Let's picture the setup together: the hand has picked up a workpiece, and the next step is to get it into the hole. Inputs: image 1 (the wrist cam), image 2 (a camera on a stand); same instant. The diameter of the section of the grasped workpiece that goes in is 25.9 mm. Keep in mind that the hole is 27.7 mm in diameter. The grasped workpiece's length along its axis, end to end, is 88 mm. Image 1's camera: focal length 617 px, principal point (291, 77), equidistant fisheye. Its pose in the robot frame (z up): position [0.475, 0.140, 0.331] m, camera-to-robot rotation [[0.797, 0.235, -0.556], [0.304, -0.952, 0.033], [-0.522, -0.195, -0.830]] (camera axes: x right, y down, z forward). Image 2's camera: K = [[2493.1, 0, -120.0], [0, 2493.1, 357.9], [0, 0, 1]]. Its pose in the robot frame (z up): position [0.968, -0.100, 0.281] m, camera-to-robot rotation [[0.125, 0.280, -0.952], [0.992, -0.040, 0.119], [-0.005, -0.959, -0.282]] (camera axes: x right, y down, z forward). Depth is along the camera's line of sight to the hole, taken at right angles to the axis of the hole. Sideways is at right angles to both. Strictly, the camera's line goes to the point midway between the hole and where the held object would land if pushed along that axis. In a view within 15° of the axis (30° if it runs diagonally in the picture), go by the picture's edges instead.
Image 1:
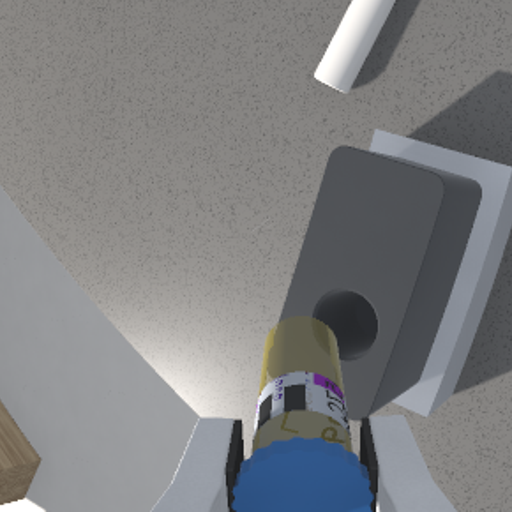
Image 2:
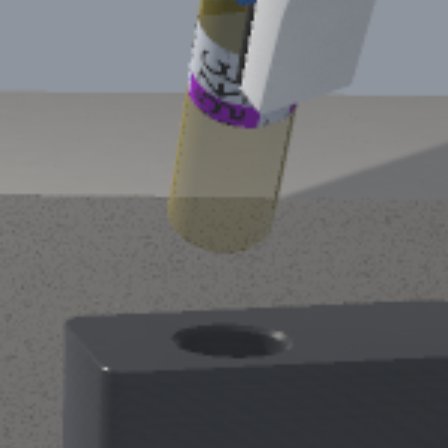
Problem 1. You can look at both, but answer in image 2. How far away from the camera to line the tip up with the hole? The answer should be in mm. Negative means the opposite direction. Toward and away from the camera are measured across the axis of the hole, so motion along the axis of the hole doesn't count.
1
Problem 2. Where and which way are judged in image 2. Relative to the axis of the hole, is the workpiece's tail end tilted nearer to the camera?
yes
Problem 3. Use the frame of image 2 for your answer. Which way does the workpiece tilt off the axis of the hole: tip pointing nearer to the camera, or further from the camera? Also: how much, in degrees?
33° further
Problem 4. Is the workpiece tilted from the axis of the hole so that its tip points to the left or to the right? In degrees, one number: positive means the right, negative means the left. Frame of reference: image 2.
-6
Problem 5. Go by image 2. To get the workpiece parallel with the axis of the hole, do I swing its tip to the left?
no
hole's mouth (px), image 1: (344, 324)
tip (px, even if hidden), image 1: (300, 347)
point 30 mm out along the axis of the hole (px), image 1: (307, 337)
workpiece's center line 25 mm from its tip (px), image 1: (301, 380)
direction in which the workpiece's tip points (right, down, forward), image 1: [0.01, -0.01, 1.00]
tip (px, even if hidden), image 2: (220, 216)
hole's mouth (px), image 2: (231, 340)
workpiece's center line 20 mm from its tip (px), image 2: (230, 159)
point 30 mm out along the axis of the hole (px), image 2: (236, 223)
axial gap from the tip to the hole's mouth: 32 mm
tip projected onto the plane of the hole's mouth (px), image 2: (216, 341)
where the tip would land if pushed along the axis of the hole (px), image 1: (341, 333)
